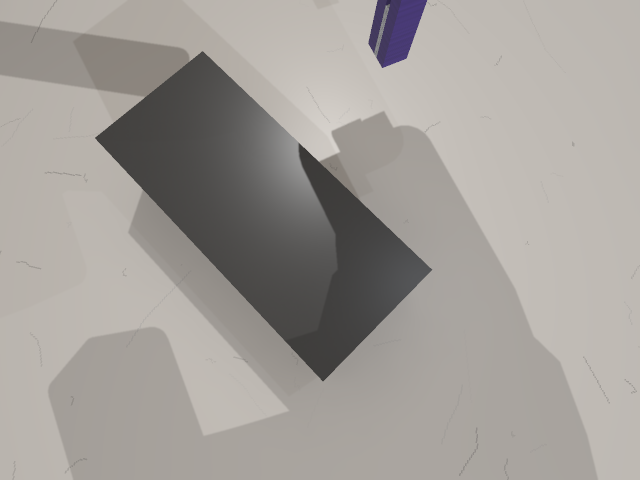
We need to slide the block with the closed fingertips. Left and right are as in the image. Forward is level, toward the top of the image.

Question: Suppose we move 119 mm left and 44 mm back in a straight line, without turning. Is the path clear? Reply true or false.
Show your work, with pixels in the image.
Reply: Path of the gripper's tip: [387, 51] to [79, 152]
Height above the table: 36 mm to 36 mm
After 55 mm, a finger hits the block at [251, 110].
Answer: false
